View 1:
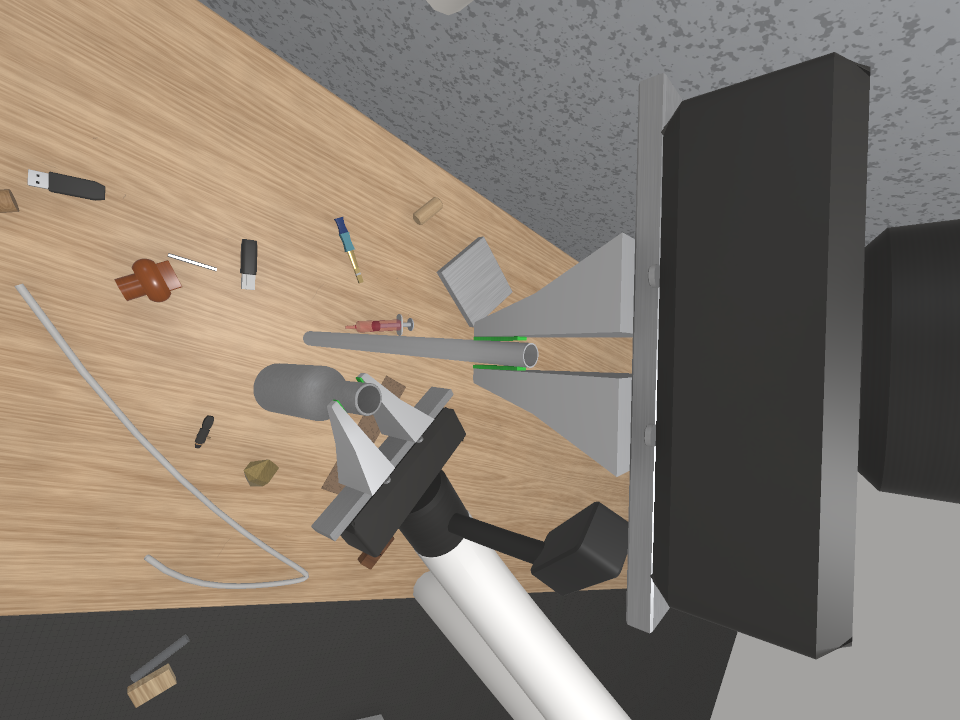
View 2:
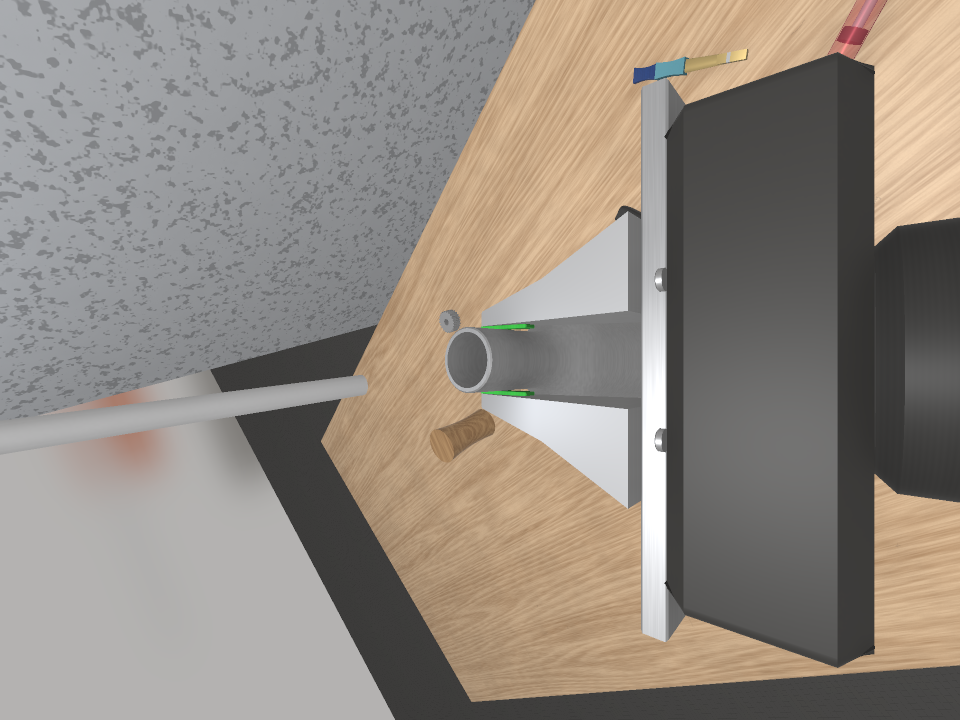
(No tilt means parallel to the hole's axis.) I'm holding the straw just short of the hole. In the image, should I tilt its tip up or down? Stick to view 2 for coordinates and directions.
Down

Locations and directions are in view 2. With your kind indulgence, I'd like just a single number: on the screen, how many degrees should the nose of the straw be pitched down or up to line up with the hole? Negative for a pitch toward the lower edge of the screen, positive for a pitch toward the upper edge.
-5°

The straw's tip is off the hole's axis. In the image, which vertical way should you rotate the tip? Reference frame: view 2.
Down

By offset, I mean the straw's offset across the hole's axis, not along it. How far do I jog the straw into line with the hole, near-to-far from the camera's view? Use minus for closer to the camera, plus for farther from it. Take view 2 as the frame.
-50 mm

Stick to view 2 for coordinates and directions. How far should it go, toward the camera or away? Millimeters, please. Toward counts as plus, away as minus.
+50 mm

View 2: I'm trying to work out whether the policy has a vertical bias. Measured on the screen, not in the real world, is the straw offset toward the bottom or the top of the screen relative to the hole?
Bottom

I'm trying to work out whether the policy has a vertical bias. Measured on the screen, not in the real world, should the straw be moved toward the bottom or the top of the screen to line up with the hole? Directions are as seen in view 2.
Top
